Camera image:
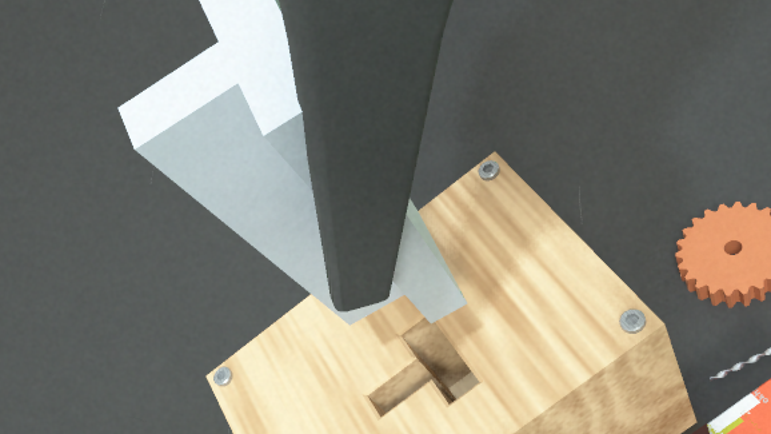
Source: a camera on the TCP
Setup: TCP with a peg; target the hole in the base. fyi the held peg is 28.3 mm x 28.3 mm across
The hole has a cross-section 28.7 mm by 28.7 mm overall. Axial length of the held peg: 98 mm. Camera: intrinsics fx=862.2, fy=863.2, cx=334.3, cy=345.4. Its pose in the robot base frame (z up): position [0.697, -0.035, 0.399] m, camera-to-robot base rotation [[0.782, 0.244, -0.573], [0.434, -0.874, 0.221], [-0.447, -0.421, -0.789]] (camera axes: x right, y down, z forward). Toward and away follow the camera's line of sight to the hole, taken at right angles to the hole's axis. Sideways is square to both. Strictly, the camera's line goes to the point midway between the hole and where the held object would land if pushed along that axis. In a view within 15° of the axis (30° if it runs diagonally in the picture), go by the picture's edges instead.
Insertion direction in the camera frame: [0.45, 0.42, 0.79]
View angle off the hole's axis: 33°
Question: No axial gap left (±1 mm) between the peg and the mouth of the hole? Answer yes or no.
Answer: No
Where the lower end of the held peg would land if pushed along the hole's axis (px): (447, 351)
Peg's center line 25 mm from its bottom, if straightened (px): (348, 231)
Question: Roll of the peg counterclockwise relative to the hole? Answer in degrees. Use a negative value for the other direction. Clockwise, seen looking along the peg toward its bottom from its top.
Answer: -9
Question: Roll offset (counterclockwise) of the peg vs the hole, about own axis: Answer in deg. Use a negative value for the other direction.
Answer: -9
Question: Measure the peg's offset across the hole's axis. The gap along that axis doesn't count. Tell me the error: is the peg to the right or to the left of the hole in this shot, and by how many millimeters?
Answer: To the right, 12 millimeters
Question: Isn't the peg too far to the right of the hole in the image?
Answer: Yes
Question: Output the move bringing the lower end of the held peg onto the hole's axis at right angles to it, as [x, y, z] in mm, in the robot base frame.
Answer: [-7.2, -9.9, 0.0]
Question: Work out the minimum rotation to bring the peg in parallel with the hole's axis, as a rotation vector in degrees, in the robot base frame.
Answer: [-8, -11, 0]
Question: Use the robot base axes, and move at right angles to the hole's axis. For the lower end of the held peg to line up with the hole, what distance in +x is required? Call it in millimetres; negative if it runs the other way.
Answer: -7
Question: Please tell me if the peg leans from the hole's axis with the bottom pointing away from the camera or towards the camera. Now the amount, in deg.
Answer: 14° away
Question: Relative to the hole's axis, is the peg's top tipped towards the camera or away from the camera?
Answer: Towards
